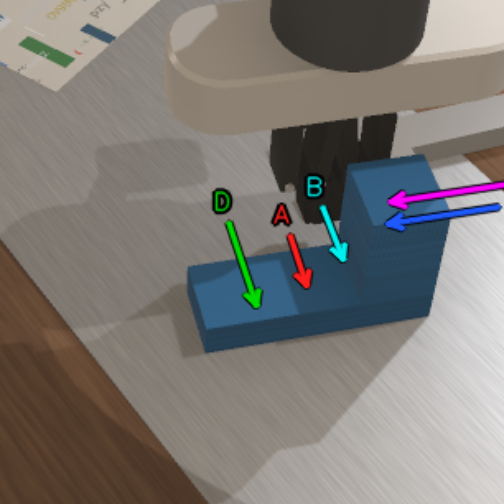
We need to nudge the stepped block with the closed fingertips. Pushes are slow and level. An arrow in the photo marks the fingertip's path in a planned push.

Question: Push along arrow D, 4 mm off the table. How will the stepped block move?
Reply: It slides, and turns counterclockwise by about 30° (seen from above).
